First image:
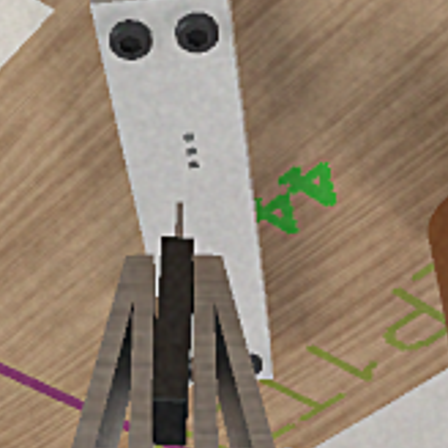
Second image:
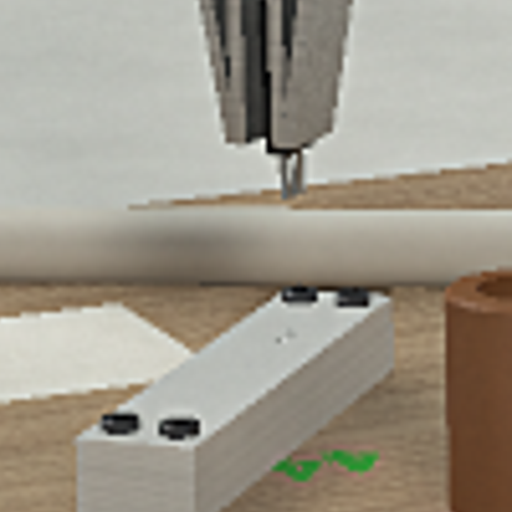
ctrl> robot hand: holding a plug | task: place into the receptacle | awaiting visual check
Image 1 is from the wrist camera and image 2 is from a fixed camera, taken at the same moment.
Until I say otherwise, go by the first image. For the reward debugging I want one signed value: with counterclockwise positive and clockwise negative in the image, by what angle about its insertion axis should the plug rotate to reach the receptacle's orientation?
8°
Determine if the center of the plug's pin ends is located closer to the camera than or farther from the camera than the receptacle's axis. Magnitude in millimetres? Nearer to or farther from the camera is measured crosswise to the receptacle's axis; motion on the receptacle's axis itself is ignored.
6.5 mm closer
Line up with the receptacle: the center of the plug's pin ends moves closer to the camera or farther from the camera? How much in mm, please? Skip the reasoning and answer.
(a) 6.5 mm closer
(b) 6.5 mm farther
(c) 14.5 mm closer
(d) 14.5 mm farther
b
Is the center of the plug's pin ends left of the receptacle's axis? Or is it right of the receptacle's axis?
Left
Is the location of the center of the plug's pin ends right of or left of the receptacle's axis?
Left
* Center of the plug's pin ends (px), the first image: [180, 219]
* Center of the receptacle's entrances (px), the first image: [191, 151]
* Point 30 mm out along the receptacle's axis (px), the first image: [194, 331]
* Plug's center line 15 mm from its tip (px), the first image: [174, 318]
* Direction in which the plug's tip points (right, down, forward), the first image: [0.04, -0.65, 0.76]
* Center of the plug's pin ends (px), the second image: [293, 196]
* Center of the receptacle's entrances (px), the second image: [285, 337]
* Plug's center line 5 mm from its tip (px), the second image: [291, 161]
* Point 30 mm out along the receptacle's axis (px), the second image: [280, 125]
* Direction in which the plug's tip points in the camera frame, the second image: [0.05, 1.00, 0.03]
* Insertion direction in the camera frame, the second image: [0.02, 1.00, 0.07]
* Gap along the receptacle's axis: 18.4 mm
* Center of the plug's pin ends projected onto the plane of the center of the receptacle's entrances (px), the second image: [296, 325]
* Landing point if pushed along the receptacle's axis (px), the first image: [179, 115]
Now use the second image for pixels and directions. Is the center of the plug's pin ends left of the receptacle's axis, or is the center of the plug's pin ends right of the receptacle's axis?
Right
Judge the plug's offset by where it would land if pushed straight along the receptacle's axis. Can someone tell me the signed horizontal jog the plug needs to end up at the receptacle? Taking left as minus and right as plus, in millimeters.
-1.6 mm
